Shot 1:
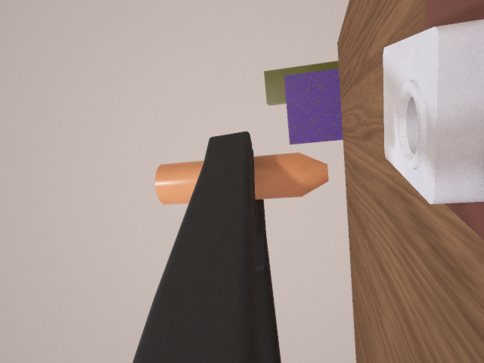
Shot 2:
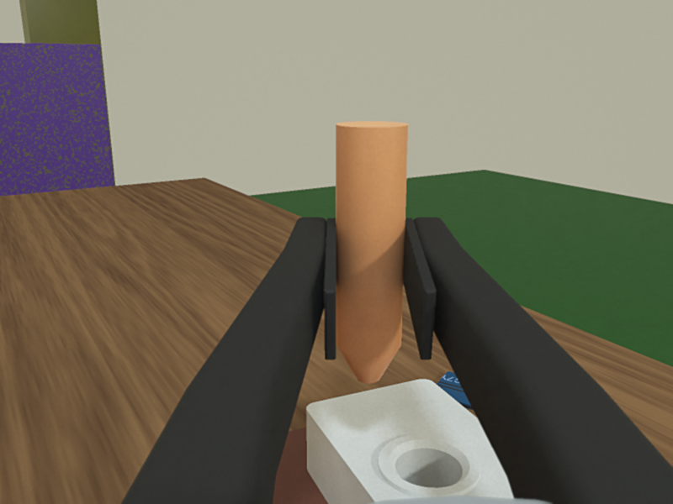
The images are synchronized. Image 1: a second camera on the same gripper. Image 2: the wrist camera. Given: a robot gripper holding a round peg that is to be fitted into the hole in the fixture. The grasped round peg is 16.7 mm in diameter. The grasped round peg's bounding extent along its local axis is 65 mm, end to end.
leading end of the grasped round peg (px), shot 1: (327, 172)
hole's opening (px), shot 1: (407, 126)
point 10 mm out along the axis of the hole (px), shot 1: (374, 129)
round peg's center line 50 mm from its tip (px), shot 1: (199, 181)
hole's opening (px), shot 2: (428, 462)
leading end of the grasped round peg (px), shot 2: (367, 377)
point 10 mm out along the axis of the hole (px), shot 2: (430, 429)
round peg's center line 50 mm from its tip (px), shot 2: (370, 187)
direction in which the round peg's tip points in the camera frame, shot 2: [0.00, 0.96, 0.28]
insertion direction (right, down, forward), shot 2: [0.00, 0.96, 0.28]
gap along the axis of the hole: 25 mm
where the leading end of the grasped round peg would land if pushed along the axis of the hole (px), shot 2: (366, 461)
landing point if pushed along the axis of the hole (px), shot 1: (401, 167)
